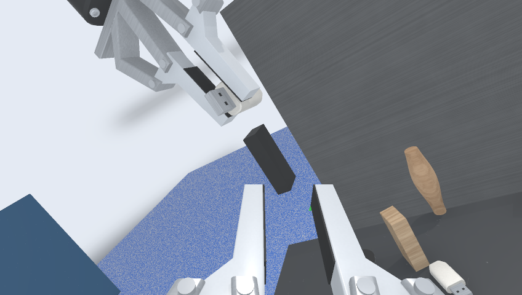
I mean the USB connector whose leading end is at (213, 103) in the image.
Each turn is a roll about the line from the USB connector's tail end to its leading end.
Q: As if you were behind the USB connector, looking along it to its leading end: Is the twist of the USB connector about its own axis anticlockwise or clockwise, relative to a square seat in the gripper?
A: Anticlockwise

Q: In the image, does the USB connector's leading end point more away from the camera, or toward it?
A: Toward

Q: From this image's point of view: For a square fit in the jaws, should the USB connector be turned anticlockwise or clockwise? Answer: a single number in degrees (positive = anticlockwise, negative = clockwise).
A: +9.6

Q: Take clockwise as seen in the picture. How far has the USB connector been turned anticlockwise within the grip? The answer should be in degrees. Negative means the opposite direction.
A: -9.6
